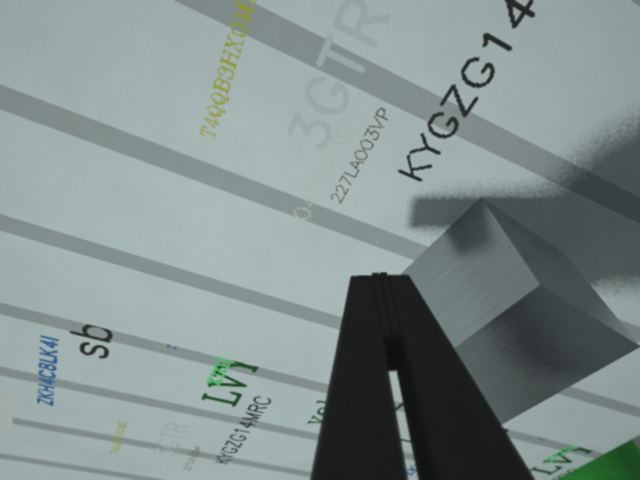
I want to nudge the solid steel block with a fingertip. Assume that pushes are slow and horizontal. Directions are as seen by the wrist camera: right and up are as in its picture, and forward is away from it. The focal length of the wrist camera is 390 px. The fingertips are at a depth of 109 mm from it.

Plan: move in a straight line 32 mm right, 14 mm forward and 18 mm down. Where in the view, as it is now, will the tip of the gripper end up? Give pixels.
(472, 339)

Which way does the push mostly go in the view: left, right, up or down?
right

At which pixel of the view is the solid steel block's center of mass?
(489, 315)

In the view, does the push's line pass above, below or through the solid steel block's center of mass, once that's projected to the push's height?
Through it

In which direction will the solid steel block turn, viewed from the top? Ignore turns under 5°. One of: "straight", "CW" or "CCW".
straight

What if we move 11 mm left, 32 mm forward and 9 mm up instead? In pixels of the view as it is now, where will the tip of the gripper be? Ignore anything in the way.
(333, 253)

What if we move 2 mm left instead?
(369, 289)

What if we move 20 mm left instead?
(305, 288)

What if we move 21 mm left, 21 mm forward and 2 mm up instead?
(305, 275)
